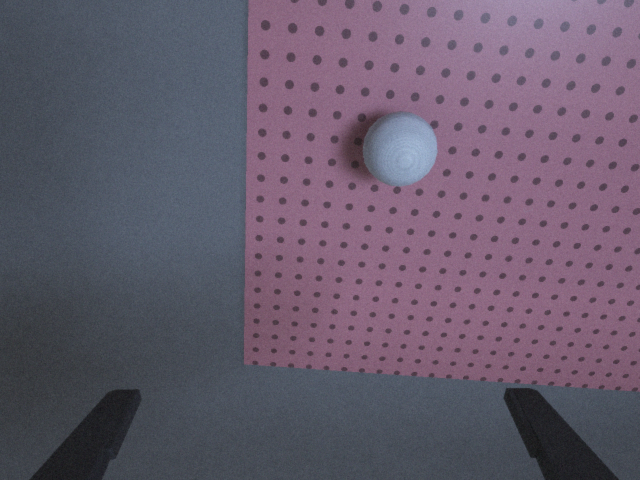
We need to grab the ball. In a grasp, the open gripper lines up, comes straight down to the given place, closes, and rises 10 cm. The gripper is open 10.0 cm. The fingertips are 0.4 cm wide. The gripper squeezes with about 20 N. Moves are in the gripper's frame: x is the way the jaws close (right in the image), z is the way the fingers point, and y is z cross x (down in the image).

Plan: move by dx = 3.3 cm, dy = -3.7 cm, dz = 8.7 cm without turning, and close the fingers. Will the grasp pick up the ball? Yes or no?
No
